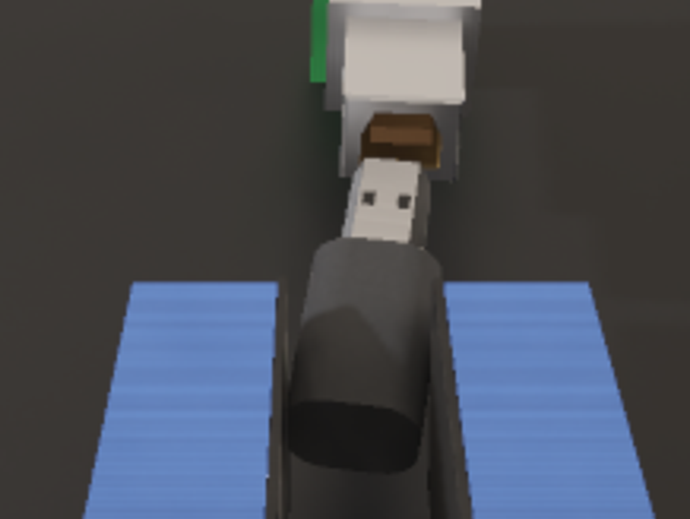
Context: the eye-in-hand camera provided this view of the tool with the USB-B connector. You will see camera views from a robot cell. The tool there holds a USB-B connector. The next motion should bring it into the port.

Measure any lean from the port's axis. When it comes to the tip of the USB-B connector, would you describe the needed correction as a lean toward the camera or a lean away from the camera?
Away
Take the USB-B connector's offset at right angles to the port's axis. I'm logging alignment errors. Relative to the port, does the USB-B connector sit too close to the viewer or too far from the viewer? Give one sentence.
It sits too far from the viewer.
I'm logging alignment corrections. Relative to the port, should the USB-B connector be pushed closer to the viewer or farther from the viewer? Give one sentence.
It should be pushed closer to the viewer.
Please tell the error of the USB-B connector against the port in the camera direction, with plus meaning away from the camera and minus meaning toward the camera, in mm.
+2 mm
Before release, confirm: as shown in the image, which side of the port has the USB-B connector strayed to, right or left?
Left
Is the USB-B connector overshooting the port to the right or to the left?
left
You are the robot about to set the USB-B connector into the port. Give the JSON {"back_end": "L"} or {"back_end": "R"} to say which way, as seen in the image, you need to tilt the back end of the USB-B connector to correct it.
{"back_end": "R"}
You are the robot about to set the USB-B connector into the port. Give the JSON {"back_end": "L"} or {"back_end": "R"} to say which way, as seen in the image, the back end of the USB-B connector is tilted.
{"back_end": "L"}
